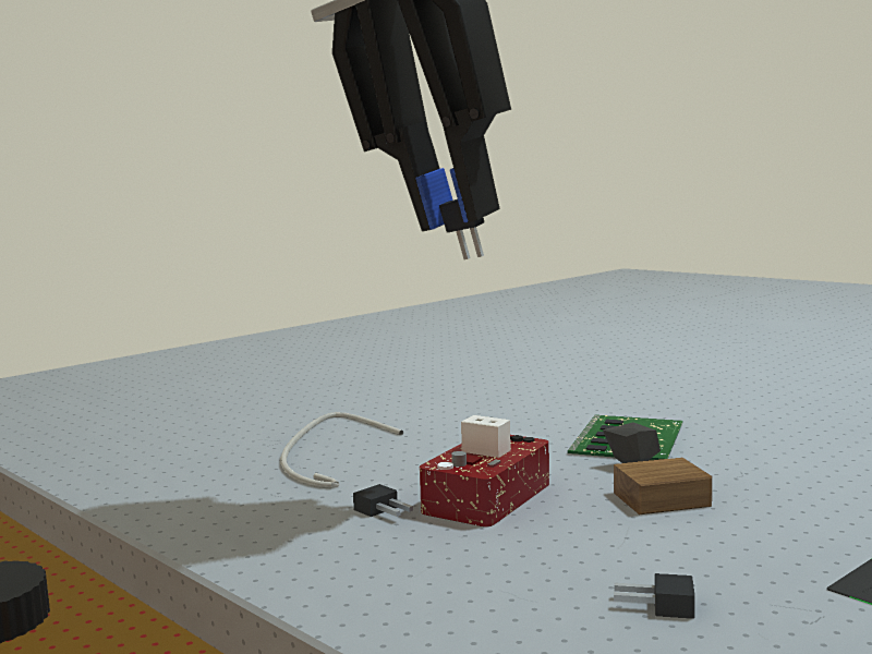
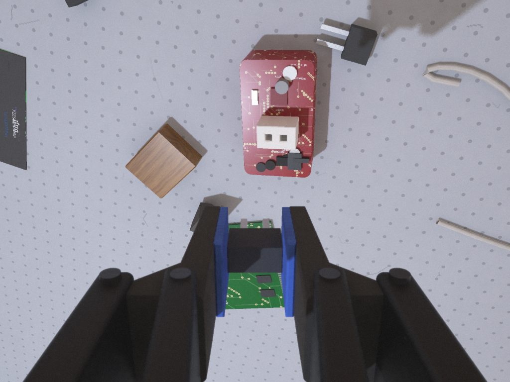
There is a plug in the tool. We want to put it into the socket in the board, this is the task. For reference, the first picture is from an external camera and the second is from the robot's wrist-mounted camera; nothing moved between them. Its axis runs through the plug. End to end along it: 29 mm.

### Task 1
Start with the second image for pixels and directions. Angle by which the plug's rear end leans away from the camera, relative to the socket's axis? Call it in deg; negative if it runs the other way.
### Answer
-12

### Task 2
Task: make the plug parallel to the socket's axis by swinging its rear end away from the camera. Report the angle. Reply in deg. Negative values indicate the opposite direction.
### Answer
+12

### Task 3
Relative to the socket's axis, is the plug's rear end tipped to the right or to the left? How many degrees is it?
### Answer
7° right

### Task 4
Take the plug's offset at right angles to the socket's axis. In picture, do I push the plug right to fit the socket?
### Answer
No

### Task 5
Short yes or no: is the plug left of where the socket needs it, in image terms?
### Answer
No

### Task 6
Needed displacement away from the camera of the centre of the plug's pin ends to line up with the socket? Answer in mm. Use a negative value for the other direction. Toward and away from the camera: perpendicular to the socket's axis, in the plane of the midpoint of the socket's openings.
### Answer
+2

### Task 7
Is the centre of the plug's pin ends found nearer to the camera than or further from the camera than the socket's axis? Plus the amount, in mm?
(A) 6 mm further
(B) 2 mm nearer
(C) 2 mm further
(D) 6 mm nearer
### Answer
B
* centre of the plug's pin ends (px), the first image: [473, 257]
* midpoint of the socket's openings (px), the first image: [485, 420]
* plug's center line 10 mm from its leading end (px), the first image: [468, 238]
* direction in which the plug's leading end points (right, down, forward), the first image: [0.27, 0.94, 0.21]
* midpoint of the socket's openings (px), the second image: [275, 138]
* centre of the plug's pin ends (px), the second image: [255, 221]
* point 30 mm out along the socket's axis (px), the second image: [267, 162]
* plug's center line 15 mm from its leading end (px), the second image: [255, 239]
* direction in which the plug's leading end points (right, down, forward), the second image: [0.00, -0.34, 0.94]
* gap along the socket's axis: 82 mm
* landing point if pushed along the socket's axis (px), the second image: [282, 136]
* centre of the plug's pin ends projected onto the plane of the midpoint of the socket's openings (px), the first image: [478, 420]

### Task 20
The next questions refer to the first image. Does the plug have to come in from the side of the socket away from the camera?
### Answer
Yes
